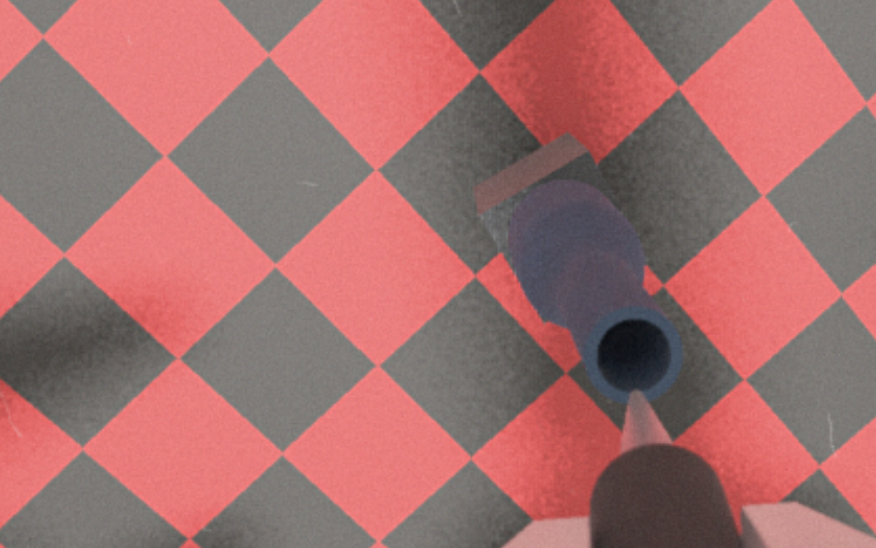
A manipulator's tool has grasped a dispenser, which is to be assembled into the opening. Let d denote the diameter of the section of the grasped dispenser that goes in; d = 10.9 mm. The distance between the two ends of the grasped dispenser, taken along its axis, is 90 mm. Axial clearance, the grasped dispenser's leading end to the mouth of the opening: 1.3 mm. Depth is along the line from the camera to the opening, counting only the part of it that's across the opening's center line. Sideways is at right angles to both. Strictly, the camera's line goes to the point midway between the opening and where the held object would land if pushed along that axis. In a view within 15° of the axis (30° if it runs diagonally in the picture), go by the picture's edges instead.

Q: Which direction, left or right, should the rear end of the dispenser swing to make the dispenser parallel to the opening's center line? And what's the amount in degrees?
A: 4 deg right
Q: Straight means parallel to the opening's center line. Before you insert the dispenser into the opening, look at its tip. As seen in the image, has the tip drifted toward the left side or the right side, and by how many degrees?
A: The right side, 4 degrees
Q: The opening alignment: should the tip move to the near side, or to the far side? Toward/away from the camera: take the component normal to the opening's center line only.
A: near side
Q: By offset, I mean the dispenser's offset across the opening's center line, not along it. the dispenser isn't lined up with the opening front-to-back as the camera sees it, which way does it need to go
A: forward, toward the camera
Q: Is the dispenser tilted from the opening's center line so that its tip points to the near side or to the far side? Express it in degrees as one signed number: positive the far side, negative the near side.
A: 3
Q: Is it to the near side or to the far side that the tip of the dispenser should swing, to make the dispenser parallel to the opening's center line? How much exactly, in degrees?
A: 3 deg to the near side
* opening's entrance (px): [634, 356]
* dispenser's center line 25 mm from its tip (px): [646, 446]
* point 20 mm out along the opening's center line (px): [654, 391]
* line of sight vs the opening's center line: 16 deg
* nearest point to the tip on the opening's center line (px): [635, 358]
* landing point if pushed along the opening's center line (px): [635, 394]
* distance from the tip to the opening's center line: 6.1 mm
